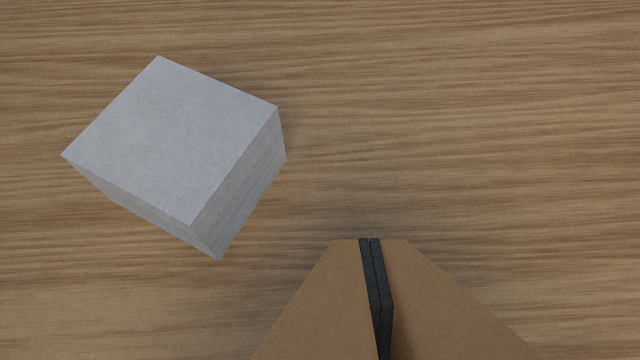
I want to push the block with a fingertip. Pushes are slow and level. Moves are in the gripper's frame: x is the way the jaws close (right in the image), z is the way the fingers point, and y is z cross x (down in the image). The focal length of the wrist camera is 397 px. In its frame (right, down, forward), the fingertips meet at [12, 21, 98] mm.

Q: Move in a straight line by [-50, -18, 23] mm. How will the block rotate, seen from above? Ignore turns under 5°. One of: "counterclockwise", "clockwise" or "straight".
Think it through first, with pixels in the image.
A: The push goes from [367, 265] to [185, 164].
In the image, it goes mostly left.
The center of mass is at [188, 157]. Projected to the push's height, it's at [177, 138].
The push's line passes below the center of mass.
Pushing left, below the center of mass, turns it clockwise.
Answer: clockwise

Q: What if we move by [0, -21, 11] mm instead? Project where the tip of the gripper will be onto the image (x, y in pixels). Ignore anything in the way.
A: [366, 170]

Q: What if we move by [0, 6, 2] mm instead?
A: [365, 281]

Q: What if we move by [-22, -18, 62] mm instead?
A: [293, 123]

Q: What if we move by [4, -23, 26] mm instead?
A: [374, 142]
